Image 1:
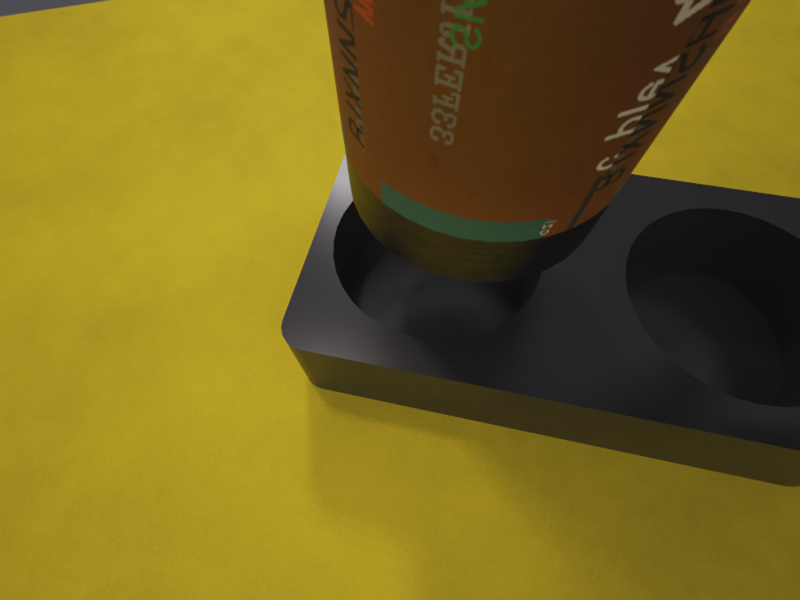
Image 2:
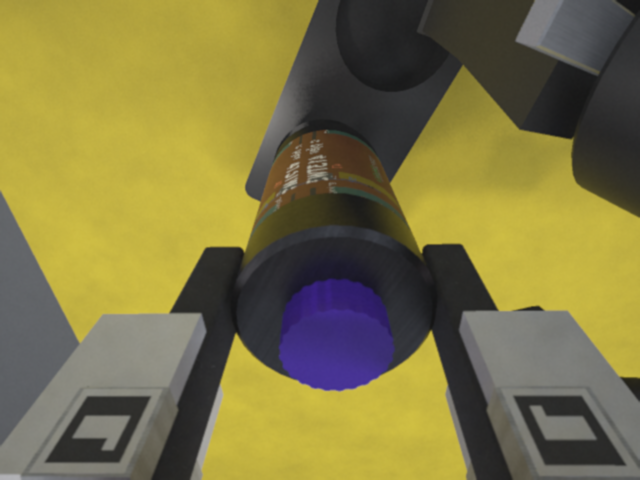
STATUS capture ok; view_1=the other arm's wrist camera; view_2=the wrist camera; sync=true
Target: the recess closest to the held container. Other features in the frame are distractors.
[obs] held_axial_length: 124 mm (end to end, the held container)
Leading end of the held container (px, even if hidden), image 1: (473, 178)
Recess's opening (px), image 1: (437, 244)
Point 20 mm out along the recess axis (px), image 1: (442, 197)
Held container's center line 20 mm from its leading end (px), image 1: (489, 108)
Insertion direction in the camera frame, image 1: [0.01, 0.47, 0.88]
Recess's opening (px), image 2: (323, 171)
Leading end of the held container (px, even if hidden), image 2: (326, 177)
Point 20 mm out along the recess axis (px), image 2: (322, 183)
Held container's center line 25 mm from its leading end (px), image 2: (327, 196)
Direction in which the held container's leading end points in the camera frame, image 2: [-0.02, -0.51, 0.86]
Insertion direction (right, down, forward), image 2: [0.02, -0.52, 0.86]
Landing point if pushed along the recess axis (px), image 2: (327, 161)
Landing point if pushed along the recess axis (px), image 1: (460, 245)

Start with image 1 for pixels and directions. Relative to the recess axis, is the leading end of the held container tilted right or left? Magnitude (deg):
1.2° left

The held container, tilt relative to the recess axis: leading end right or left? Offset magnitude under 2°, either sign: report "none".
none

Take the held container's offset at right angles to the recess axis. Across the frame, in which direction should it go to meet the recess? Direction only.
left

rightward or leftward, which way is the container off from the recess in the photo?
rightward

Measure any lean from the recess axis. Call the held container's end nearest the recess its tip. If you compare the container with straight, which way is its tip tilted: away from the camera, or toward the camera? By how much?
Away from the camera, 2.1 degrees

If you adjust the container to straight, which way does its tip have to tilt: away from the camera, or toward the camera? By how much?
Toward the camera, 2.1 degrees
